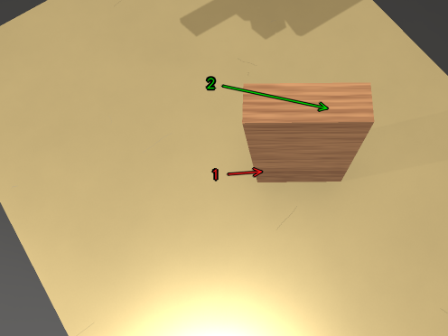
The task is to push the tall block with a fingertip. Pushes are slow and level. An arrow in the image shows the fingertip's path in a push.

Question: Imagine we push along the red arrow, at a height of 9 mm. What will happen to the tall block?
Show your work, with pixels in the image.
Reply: The push goes from (228, 174) to (261, 171).
In the image, it goes mostly right.
The center of mass is at (302, 142). Projected to the push's height, it's at (299, 165).
The push's line passes through the center of mass.
Pushing right, through the center of mass, slides it with almost no turn.
Answer: It slides along with almost no turn.
